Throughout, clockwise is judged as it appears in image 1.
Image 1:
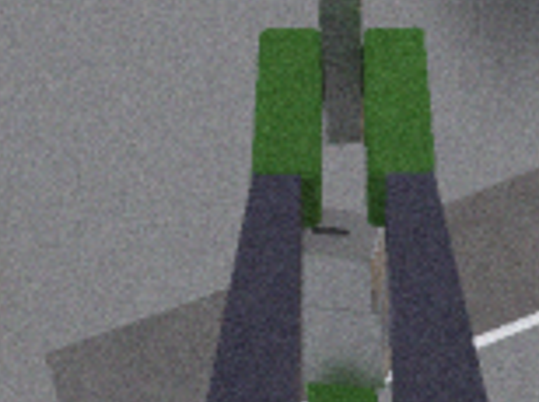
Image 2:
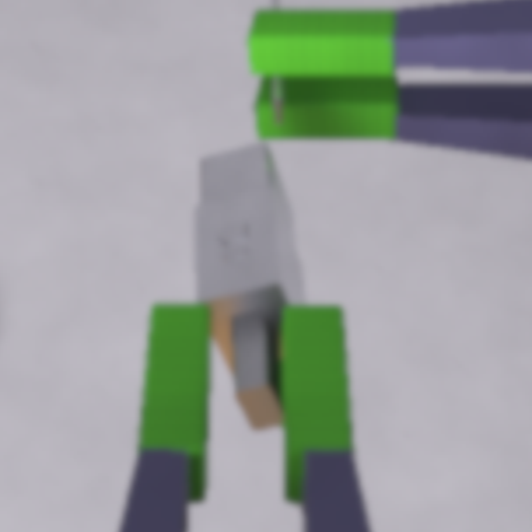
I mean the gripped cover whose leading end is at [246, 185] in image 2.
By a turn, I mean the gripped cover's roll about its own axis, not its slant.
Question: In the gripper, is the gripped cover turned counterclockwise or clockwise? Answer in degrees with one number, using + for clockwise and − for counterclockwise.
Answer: 17
